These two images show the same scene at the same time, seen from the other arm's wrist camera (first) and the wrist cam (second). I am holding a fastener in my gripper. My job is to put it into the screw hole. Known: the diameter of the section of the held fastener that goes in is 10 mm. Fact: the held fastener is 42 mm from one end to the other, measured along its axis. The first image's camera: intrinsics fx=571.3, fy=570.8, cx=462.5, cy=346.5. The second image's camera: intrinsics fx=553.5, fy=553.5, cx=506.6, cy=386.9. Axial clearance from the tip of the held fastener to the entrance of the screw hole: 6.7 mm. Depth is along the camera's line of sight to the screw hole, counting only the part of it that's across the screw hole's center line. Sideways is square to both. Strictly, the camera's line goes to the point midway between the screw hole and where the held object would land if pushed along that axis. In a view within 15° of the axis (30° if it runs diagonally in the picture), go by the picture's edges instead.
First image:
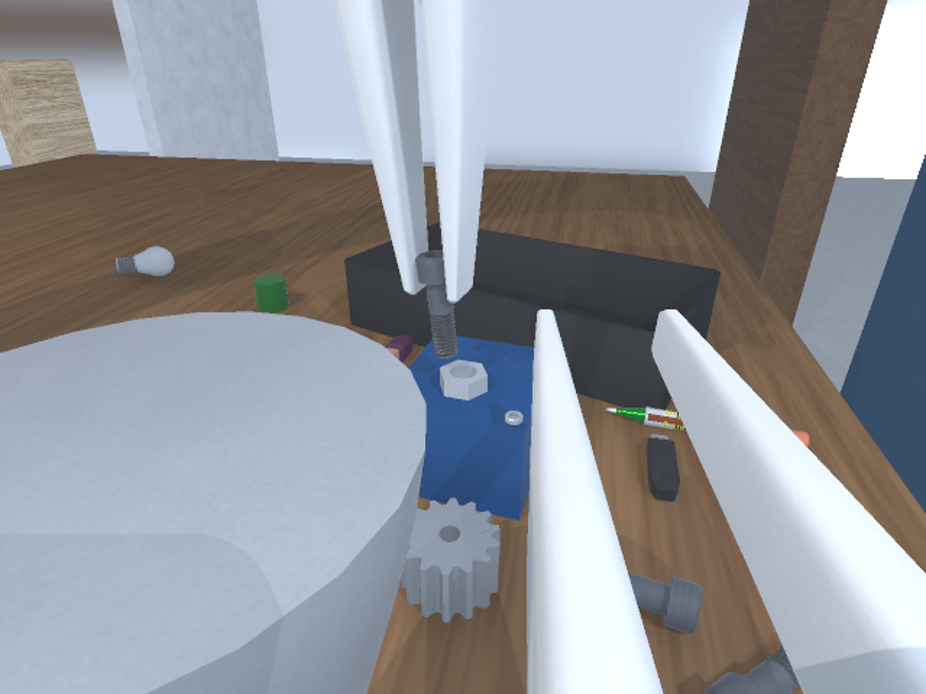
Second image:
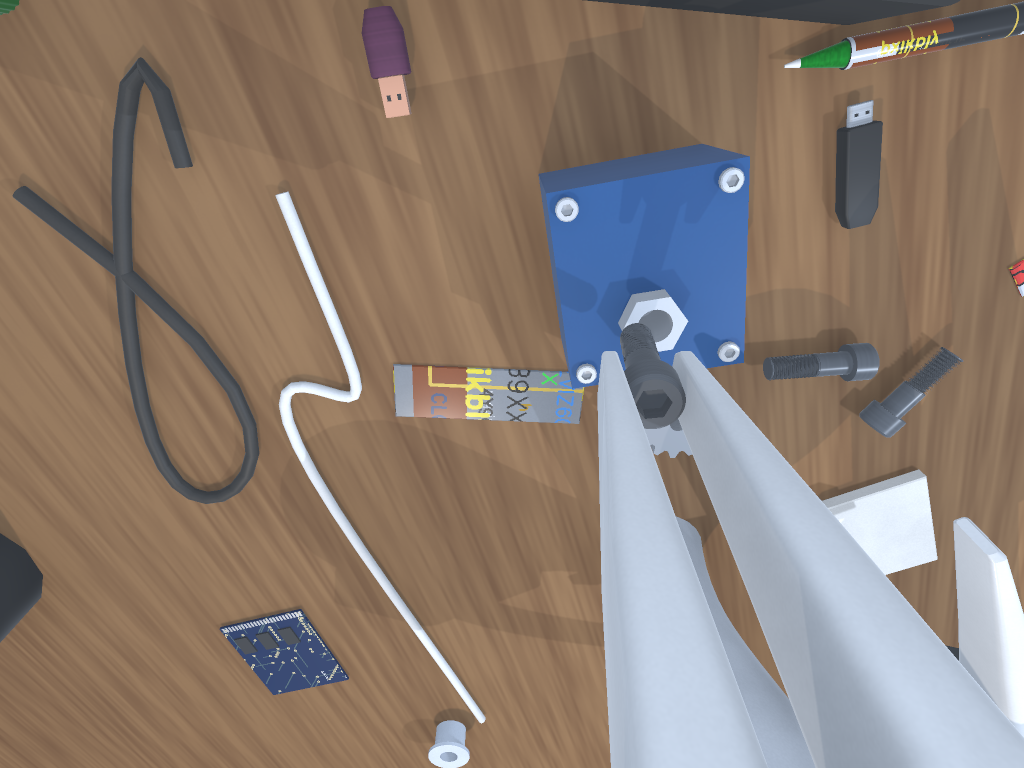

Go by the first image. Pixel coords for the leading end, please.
(446, 354)
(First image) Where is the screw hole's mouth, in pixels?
(463, 371)
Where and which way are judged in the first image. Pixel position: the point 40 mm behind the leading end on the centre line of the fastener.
(435, 259)
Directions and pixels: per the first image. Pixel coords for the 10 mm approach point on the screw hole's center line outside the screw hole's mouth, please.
(463, 349)
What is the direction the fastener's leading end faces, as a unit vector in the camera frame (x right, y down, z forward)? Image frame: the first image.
[0.09, 0.91, 0.41]
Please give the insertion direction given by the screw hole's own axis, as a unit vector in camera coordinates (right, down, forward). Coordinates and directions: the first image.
[0.00, 0.89, 0.46]
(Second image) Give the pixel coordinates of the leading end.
(635, 337)
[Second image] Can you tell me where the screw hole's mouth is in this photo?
(655, 326)
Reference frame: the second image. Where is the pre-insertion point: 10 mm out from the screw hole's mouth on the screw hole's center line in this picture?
(662, 338)
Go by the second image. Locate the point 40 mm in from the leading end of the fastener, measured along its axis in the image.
(652, 400)
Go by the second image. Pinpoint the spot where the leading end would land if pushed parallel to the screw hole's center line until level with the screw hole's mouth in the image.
(631, 329)
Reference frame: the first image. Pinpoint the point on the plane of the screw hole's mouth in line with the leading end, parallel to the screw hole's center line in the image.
(446, 368)
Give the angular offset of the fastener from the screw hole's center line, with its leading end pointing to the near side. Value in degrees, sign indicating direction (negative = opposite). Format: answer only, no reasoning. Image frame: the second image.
-3.3
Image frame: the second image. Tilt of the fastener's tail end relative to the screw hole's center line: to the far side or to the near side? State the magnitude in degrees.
near side, 3.3°
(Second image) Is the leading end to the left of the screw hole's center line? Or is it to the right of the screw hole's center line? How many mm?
left, 6.7 mm
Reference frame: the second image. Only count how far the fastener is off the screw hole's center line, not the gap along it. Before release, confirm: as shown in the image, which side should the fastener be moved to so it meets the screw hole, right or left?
Right
